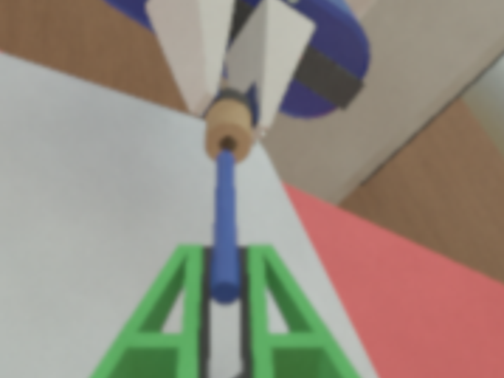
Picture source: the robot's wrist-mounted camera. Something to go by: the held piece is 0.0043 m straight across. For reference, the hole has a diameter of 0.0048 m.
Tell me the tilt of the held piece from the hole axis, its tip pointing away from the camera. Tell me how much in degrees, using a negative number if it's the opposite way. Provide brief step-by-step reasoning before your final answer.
Tip at (225, 160)
50 mm back along its center line: (225, 276)
If it were straight, that would be at (222, 307)
The difference has a component of 29.4 px toward the camera
At about 5.04 px/mm, that's 29.4 / 5.04 = 5.8 mm
Its back end leans asin(5.8 / 50) = 7° that way, so its tip points away from the camera
Answer: 7

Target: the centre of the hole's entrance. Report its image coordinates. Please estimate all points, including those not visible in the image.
(228, 144)

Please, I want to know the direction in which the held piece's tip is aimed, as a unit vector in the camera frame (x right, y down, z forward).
[0.00, -0.38, 0.93]

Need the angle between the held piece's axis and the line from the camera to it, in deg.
21°

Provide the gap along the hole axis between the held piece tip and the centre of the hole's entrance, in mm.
10.1 mm

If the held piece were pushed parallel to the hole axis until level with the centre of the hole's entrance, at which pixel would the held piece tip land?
(225, 140)

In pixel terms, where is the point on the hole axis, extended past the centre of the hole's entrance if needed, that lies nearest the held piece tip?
(227, 164)
